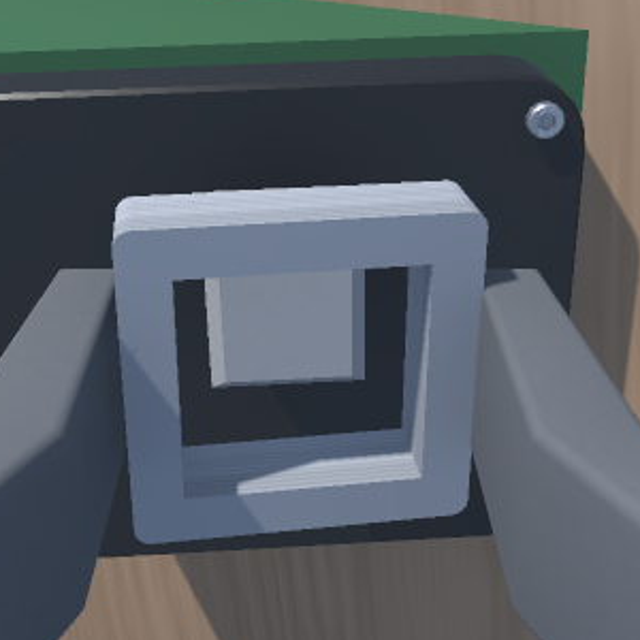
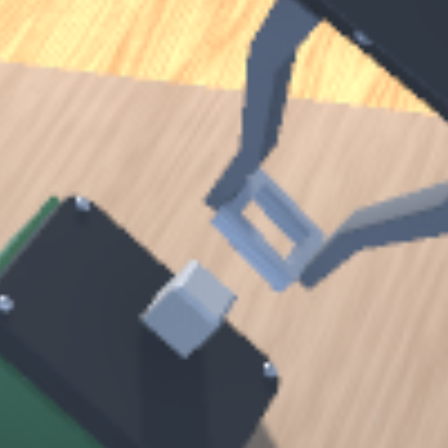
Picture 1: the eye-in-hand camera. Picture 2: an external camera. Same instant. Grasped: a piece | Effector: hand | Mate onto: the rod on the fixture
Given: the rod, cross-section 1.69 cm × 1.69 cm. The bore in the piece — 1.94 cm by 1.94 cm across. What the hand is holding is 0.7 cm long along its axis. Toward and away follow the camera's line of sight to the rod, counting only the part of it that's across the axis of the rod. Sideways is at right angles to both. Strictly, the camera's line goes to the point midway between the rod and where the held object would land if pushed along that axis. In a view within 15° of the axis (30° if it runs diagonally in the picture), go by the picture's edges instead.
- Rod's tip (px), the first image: (287, 324)
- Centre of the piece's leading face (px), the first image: (292, 340)
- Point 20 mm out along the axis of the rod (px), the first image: (296, 441)
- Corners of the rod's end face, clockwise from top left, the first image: (218, 269), (351, 262), (352, 376), (225, 382)
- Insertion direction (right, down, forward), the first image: [-0.05, -0.38, 0.92]
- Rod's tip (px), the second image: (208, 290)
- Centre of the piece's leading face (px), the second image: (260, 236)
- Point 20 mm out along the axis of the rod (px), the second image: (251, 250)
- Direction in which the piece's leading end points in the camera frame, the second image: [-0.55, 0.49, 0.68]
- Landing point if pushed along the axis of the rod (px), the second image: (219, 273)
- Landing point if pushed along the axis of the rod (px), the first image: (284, 243)
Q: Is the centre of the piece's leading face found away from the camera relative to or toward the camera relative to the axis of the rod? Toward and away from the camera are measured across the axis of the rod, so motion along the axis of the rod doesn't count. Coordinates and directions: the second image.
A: Away
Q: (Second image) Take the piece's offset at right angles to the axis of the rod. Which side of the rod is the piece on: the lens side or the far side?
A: the far side
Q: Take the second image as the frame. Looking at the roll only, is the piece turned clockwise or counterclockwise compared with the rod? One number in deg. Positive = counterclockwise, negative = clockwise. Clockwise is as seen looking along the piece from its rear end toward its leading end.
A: -1
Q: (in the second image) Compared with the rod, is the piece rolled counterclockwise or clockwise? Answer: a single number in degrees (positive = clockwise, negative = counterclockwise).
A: 1
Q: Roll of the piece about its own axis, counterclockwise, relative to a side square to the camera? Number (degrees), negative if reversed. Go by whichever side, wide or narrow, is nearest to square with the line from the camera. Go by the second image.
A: 9
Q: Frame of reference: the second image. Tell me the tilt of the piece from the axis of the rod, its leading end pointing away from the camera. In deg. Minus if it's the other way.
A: -2
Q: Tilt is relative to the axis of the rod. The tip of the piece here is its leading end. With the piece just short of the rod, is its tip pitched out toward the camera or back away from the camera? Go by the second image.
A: Out toward the camera
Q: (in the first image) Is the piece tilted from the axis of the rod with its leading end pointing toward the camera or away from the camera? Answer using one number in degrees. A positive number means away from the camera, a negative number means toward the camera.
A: 1
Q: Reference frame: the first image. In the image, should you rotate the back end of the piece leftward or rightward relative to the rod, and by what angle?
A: Leftward, 5°
